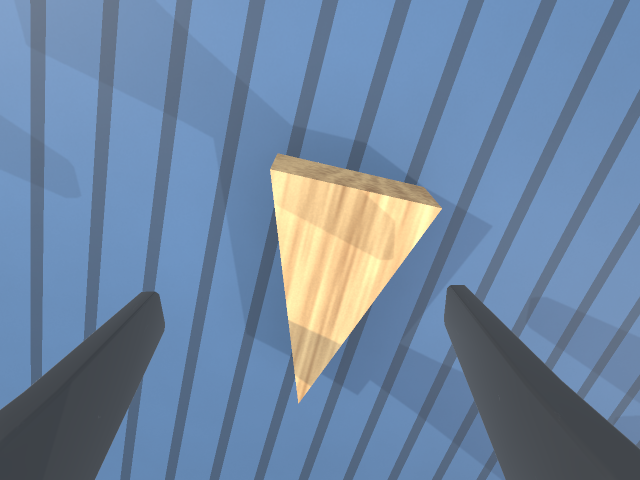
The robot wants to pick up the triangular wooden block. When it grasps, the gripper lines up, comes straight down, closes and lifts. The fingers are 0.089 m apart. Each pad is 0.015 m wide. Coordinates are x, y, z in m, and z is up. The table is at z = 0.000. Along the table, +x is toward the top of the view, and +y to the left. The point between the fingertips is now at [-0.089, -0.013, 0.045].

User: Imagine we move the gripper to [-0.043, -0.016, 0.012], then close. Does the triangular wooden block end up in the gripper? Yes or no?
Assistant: No
